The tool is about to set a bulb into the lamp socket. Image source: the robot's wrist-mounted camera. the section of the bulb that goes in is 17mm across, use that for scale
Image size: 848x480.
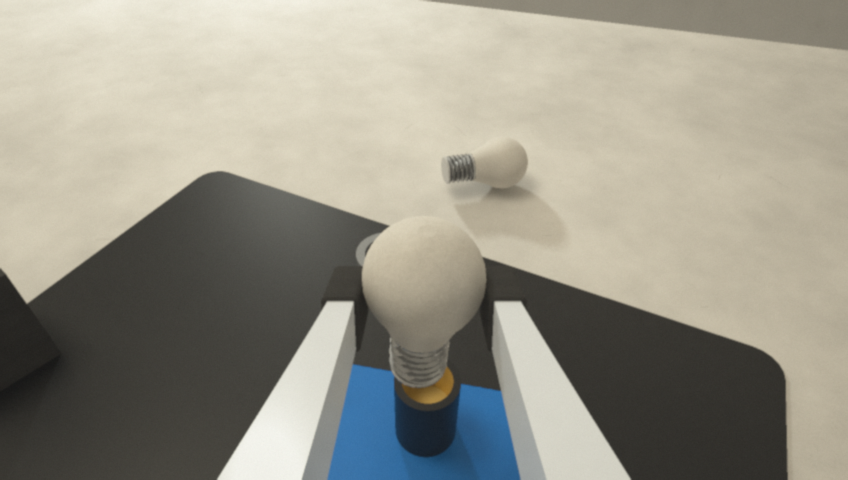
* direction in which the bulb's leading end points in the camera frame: [-0.05, 0.75, 0.66]
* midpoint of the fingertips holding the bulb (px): [424, 290]
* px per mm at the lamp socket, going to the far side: 2.5
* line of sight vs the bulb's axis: 36 degrees
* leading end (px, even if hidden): [417, 365]
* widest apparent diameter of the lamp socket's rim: 52 px
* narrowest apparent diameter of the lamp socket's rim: 44 px
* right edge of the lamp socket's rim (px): [453, 381]
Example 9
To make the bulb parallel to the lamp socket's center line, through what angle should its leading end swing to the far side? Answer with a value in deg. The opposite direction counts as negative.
1
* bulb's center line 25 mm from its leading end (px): [421, 308]
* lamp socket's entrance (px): [427, 380]
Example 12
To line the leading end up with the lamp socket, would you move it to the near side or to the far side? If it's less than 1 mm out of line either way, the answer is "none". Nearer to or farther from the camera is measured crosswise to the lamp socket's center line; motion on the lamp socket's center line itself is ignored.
far side
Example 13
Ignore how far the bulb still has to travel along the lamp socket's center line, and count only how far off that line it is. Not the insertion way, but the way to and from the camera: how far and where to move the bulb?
13.7 mm farther from the camera
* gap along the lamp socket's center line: 28.5 mm
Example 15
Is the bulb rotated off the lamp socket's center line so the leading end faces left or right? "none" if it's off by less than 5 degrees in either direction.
none
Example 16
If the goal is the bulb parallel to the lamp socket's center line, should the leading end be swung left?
no
